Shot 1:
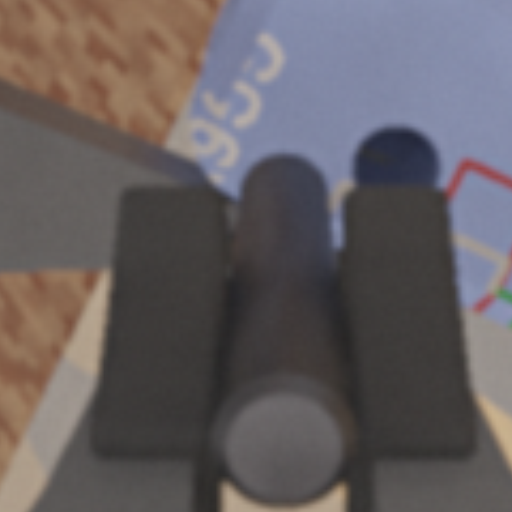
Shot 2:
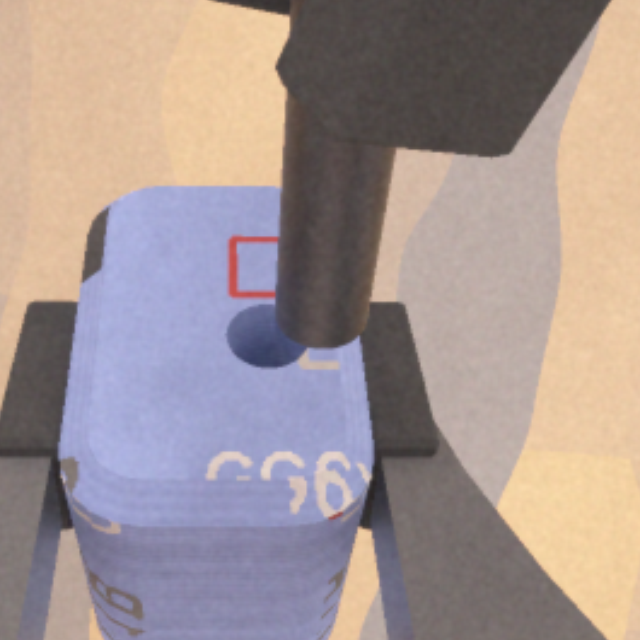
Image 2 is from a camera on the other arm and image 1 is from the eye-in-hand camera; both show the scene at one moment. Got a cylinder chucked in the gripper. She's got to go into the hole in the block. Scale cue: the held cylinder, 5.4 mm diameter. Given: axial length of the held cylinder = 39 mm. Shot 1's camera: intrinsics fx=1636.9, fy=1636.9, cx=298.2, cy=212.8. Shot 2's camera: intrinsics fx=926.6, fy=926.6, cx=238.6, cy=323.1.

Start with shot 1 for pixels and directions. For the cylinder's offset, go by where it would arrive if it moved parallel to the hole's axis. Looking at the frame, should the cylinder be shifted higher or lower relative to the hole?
Lower

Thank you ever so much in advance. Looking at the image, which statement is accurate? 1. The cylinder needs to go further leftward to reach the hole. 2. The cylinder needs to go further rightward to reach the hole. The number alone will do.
2

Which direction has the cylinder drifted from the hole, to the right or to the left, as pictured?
It has drifted to the left.
